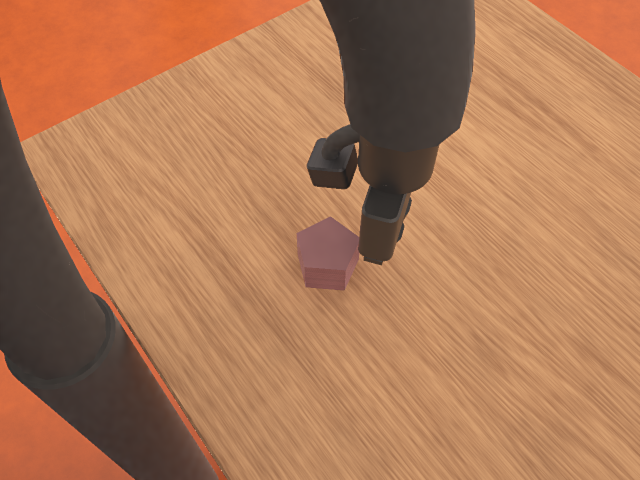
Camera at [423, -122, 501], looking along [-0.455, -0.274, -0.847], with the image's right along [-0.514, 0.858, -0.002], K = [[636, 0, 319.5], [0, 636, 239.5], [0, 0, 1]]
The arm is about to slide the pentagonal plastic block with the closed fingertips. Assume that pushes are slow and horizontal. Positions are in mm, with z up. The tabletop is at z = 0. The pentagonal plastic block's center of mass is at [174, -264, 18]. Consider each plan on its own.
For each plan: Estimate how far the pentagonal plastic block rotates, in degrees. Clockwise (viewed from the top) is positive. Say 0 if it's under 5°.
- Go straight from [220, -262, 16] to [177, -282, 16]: 50
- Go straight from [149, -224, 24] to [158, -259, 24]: -19
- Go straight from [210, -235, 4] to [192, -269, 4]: 19
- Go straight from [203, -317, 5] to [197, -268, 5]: -21
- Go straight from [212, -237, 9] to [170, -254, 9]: -31
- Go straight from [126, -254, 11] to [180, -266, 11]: 0
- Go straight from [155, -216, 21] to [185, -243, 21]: 19
